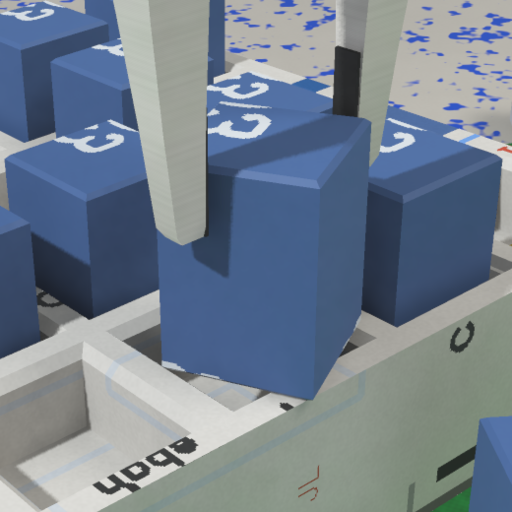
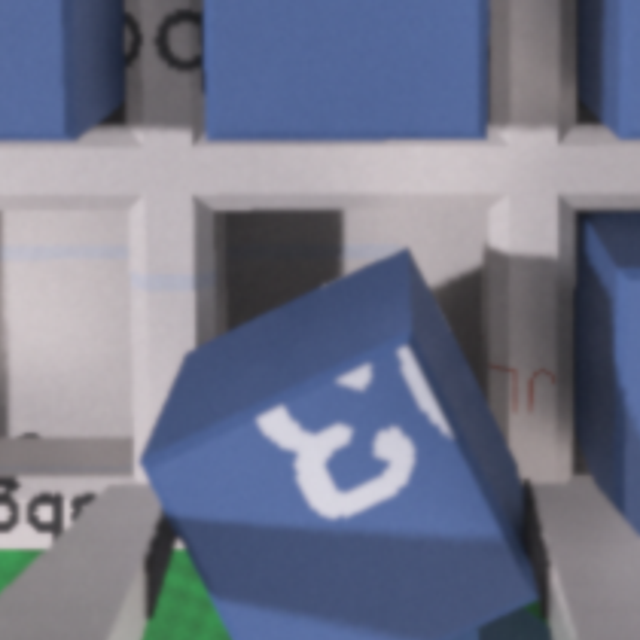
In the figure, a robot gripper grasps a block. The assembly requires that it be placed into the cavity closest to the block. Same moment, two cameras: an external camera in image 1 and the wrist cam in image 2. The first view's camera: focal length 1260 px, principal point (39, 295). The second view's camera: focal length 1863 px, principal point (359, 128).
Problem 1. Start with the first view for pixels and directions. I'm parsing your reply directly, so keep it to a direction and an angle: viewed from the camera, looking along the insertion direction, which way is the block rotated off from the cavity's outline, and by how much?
counterclockwise 26.2°

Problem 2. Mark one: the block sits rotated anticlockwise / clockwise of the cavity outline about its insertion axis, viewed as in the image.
anticlockwise

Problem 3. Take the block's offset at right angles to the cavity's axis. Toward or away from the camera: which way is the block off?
Toward the camera

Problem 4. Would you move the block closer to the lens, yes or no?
No

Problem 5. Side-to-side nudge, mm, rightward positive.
-4.2 mm

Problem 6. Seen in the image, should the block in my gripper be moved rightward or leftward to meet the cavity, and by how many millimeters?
Leftward, 4.2 mm

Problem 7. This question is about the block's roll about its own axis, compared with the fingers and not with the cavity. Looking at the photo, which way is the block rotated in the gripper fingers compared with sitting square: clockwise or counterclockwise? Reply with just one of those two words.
counterclockwise

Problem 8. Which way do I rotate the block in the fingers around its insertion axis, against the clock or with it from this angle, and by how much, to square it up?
With the clock, 26.2°

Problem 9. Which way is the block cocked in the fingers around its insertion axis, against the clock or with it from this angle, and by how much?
Against the clock, 26.2°
